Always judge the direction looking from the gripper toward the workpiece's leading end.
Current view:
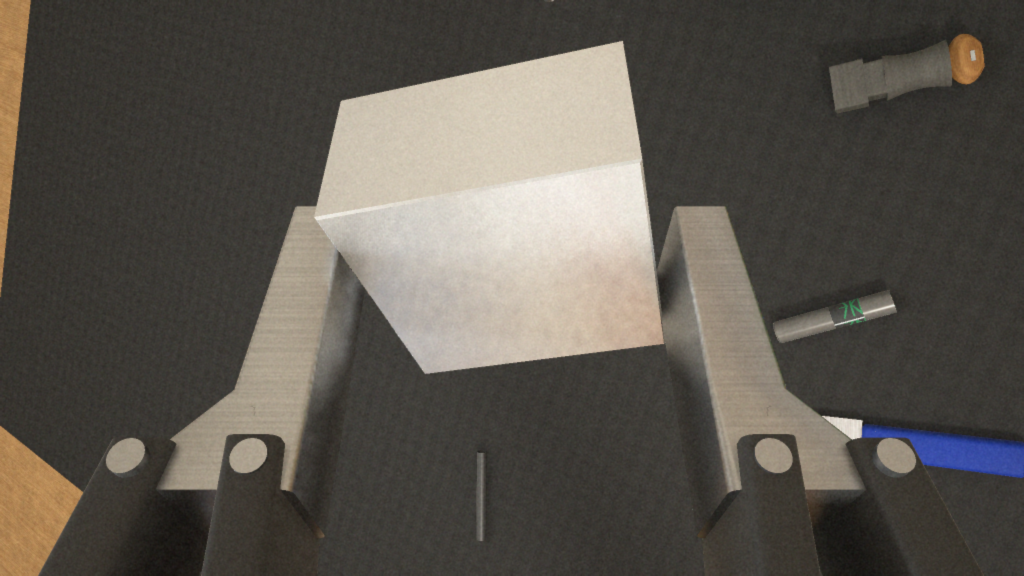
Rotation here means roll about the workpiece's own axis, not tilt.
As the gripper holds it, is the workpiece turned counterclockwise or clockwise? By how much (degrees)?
14° counterclockwise
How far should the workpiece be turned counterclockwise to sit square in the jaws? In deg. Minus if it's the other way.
-14
